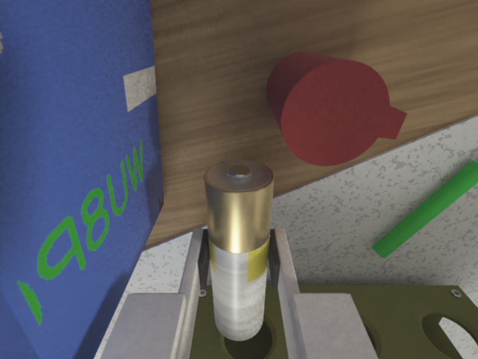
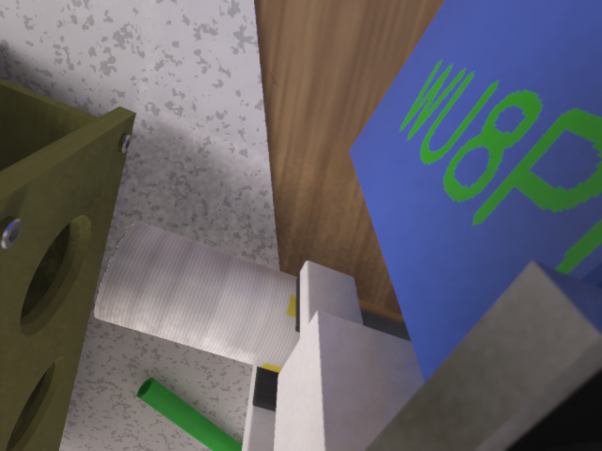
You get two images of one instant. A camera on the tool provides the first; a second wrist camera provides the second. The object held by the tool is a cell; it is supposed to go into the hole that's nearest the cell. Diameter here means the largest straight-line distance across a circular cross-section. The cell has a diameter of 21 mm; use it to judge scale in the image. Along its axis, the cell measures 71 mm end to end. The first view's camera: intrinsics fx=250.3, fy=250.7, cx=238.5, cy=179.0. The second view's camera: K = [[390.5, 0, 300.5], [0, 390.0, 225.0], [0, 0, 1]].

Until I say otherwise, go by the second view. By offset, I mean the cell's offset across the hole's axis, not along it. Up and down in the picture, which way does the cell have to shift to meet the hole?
Down

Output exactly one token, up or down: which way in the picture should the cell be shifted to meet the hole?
down

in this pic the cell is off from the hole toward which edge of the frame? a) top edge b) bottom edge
a

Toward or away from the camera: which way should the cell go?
Away from the camera

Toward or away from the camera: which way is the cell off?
Toward the camera

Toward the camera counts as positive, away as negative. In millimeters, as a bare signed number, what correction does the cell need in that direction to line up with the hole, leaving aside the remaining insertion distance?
-1
